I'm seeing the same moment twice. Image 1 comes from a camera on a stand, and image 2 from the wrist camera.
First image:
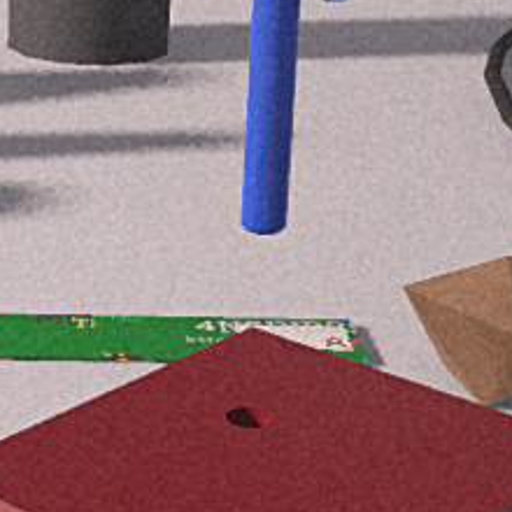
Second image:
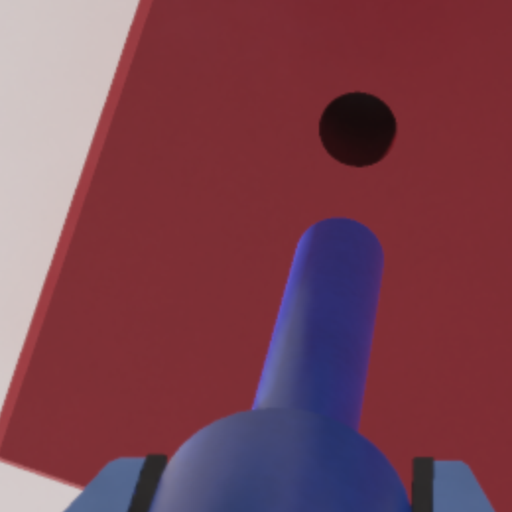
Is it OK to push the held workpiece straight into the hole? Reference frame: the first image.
Yes. It's lined up and straight, so guide it straight in.
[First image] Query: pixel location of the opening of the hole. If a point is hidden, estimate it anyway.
[248, 417]
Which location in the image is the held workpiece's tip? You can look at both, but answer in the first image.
[263, 229]
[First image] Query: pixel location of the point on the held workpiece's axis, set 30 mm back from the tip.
[275, 31]
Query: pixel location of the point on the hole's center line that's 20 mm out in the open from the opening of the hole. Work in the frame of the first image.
[257, 297]
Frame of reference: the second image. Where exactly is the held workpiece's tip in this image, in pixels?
[340, 255]
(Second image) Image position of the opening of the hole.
[358, 129]
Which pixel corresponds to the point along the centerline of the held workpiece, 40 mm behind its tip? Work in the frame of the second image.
[288, 497]
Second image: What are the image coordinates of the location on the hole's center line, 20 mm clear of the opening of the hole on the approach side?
[346, 206]
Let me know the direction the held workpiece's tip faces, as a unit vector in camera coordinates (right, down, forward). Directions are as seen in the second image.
[0.03, -0.44, 0.90]
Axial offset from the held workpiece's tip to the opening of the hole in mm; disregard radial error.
30.8 mm
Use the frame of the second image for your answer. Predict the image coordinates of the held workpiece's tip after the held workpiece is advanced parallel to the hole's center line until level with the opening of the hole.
[359, 129]
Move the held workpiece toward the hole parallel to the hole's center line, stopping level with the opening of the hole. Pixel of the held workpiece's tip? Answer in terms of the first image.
[249, 417]
